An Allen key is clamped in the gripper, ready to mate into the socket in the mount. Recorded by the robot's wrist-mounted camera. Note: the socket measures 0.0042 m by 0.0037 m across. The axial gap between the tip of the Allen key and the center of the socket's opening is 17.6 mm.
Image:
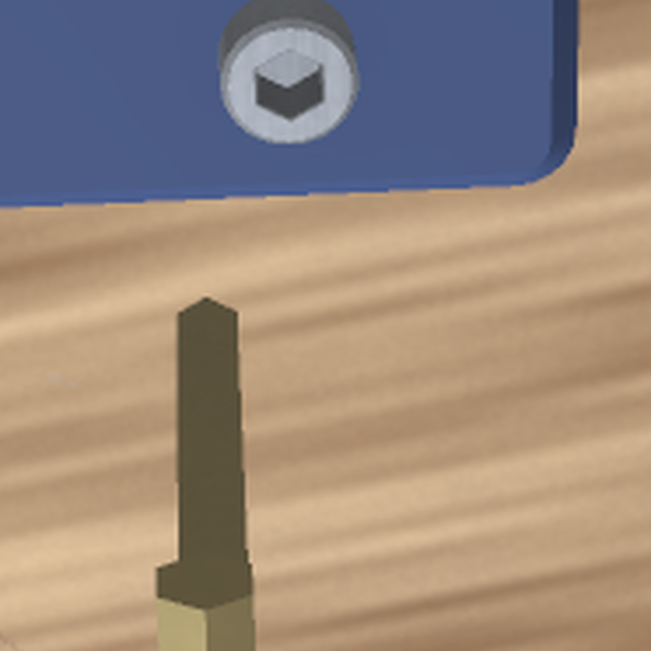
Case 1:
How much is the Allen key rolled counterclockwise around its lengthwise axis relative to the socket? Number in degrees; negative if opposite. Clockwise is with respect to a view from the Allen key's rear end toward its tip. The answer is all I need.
0
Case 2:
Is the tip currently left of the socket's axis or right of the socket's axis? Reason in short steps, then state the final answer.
Tip at [207, 325], socket at [290, 85]
Gap along the axis ≈ 17.6 mm
Pushed straight in, it lands at [199, 172]
Its miss has a component of 97.1 px left
Scale that way ≈ 17.86 px/mm
Offset = 97.1 / 17.86 = 5.4 mm
Final answer: left
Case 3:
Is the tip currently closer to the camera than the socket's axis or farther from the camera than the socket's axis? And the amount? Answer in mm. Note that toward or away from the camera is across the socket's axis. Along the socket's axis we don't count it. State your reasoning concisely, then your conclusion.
Tip at [207, 325], socket at [290, 85]
Gap along the axis ≈ 17.6 mm
Pushed straight in, it lands at [199, 172]
Its miss has a component of 79.6 px farther from the camera
Scale that way ≈ 16.06 px/mm
Offset = 79.6 / 16.06 = 5.0 mm
Final answer: 5.0 mm farther
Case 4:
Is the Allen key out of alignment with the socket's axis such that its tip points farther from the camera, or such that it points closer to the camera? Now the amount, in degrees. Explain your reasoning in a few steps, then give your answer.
If it were straight, the Allen key would be seen about 29° from end-on
It's seen about 27° from end-on
Its rear end leans 29 - 27 = 2° closer to the camera, so its tip points farther from the camera
Final answer: 2° farther
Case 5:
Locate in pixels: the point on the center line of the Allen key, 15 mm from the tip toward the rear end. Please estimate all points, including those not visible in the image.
[211, 472]
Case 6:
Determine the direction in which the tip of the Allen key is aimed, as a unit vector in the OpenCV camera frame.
[0.03, -0.42, 0.91]
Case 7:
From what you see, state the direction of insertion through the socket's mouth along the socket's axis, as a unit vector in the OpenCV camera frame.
[0.02, -0.45, 0.89]
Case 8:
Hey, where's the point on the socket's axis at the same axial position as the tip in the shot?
[307, 231]
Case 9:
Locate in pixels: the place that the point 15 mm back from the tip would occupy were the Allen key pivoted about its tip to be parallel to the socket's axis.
[215, 482]
